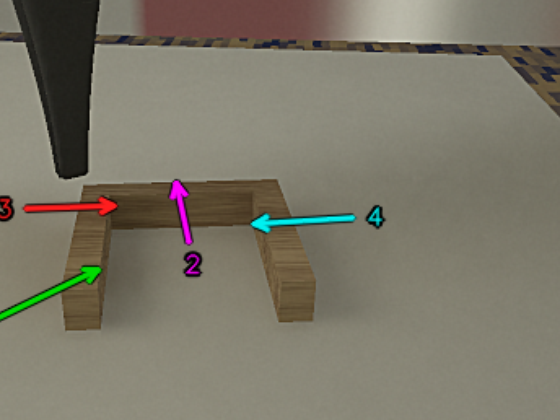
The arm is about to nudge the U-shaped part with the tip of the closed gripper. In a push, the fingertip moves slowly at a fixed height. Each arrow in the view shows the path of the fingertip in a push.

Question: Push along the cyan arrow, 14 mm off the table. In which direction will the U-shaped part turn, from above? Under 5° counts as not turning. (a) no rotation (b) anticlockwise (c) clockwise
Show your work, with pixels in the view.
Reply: The push goes from (352, 217) to (254, 223).
In the view, it goes mostly left.
The center of mass is at (184, 233). Projected to the push's height, it's at (183, 227).
The push's line passes through the center of mass.
Pushing left, through the center of mass, slides it with almost no turn.
Answer: a
